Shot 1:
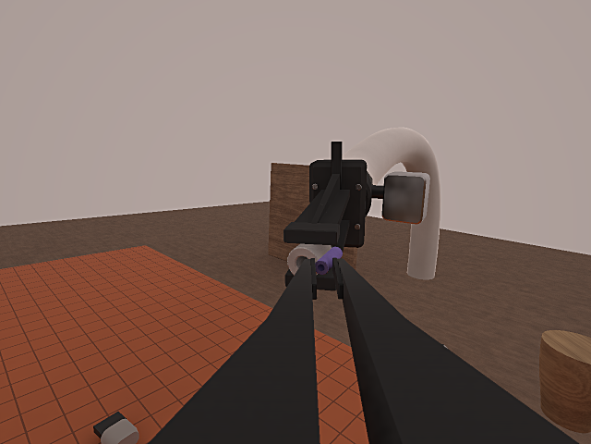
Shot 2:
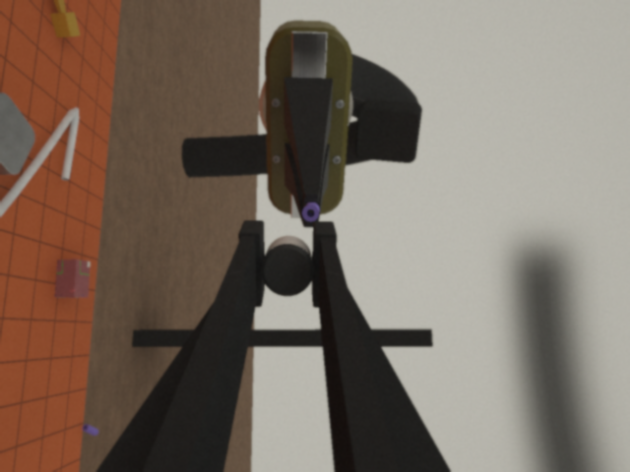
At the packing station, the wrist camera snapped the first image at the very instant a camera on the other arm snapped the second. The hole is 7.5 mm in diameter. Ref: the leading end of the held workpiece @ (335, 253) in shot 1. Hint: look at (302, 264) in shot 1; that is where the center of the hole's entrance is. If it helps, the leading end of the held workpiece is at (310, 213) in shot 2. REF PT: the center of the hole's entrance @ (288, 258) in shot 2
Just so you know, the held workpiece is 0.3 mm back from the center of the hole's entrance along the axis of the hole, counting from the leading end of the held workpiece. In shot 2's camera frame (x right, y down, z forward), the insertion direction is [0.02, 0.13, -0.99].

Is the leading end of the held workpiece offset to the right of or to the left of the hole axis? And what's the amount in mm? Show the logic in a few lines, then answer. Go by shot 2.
Leading end at (310, 213), hole at (288, 258)
Gap along the axis ≈ 0.3 mm
Pushed straight in, it lands at (310, 213)
Its miss has a component of 22.1 px to the right
Scale that way ≈ 2.78 px/mm
Offset = 22.1 / 2.78 = 7.9 mm
=> Right, 7.9 mm
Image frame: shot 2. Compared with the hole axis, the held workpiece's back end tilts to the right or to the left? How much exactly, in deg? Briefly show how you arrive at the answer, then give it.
Leading end at (310, 213)
20 mm back along its center line: (311, 209)
If it were straight, that would be at (309, 209)
The difference has a component of 2.6 px to the right
At about 2.49 px/mm, that's 2.6 / 2.49 = 1.0 mm
Its back end leans asin(1.0 / 20) = 3° that way, so its leading end points to the left
=> Right, 3 degrees
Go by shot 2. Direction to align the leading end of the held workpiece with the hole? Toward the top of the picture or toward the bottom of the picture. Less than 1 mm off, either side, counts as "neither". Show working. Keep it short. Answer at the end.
Leading end at (310, 213), hole at (288, 258)
Gap along the axis ≈ 0.3 mm
Pushed straight in, it lands at (310, 213)
Its miss has a component of 44.9 px toward the top of the picture
Scale that way ≈ 2.75 px/mm
Offset = 44.9 / 2.75 = 16.3 mm
=> Down
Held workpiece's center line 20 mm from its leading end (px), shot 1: (321, 267)
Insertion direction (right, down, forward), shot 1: [0.40, -0.24, 0.89]
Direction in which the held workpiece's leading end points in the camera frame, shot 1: [0.40, -0.19, 0.90]
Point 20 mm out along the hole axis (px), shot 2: (289, 249)
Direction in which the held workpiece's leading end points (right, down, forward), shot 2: [-0.03, 0.13, -0.99]
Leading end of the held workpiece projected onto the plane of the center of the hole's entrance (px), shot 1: (336, 252)
